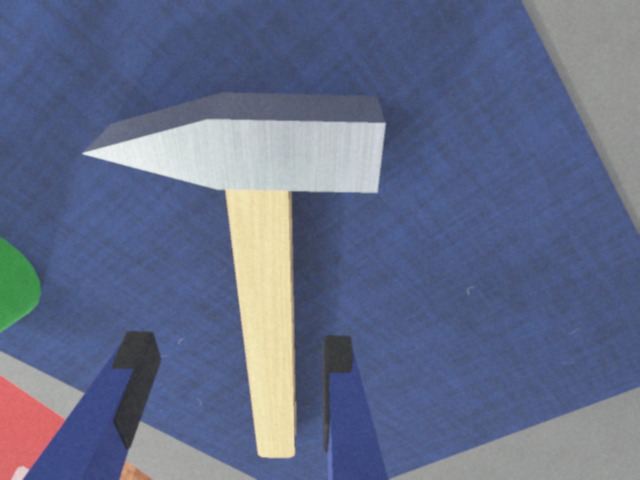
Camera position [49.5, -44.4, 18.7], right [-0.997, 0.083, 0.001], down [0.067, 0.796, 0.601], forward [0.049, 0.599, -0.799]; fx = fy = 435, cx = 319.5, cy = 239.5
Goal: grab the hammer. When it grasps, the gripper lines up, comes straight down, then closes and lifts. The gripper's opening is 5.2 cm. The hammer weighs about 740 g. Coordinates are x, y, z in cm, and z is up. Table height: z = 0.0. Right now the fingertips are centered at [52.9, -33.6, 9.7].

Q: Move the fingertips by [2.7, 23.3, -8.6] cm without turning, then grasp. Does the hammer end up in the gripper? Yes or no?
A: No
